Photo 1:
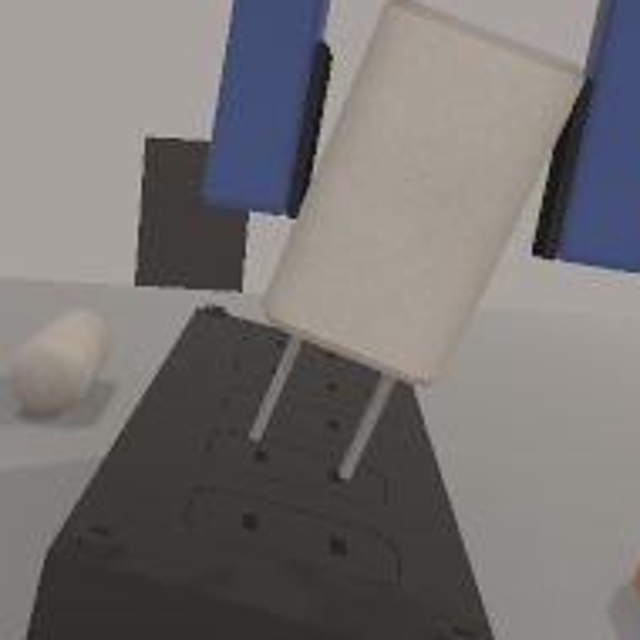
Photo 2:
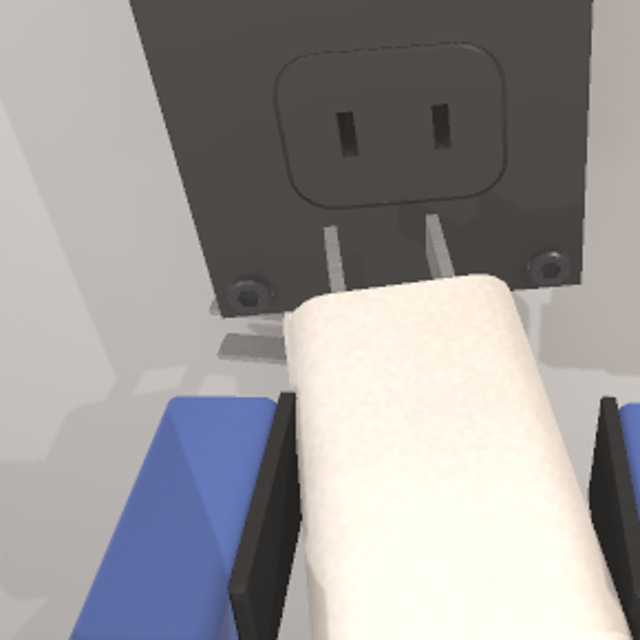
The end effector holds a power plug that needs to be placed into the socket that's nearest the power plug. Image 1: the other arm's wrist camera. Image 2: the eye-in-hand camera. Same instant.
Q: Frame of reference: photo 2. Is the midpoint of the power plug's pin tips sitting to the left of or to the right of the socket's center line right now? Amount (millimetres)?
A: 2 mm left

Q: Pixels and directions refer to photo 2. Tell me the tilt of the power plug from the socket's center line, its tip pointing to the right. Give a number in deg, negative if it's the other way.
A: -7

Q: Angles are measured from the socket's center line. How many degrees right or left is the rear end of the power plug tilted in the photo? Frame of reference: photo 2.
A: 7° right.

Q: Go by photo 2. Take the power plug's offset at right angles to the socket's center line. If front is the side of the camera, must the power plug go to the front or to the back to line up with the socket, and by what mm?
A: To the front, 8 mm.

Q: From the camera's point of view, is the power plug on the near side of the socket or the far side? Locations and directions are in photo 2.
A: The far side.

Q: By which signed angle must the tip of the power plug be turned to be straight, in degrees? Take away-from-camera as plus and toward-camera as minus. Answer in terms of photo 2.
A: +4°

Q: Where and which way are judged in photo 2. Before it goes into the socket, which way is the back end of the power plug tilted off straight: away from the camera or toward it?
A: The back end is tilted 4° away from the camera.

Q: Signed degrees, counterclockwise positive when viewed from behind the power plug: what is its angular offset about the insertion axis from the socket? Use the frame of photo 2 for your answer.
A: -4

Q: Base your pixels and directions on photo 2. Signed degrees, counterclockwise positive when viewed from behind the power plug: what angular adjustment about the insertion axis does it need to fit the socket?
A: +4
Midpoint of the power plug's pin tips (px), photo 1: (300, 453)
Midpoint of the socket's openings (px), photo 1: (293, 533)
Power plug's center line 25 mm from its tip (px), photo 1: (376, 281)
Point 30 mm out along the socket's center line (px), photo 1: (353, 330)
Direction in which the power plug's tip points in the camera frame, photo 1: [-0.34, 0.87, 0.35]
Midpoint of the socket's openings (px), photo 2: (394, 130)
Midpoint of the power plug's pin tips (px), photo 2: (381, 237)
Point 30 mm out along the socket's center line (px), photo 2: (399, 274)
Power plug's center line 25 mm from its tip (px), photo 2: (414, 393)
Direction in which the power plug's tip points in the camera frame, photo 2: [-0.23, -0.63, 0.75]
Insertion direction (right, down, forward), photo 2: [-0.10, -0.58, 0.81]
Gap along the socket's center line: 13 mm
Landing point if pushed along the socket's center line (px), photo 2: (381, 178)
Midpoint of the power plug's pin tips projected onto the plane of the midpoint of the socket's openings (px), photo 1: (273, 546)

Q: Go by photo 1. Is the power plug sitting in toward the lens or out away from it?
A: in

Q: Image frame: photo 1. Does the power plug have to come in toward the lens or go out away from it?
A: out

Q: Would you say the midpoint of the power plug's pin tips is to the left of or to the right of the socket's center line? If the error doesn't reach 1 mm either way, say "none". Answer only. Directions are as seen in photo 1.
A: Left

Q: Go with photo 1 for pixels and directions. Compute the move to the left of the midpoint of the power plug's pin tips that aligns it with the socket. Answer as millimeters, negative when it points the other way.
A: -2
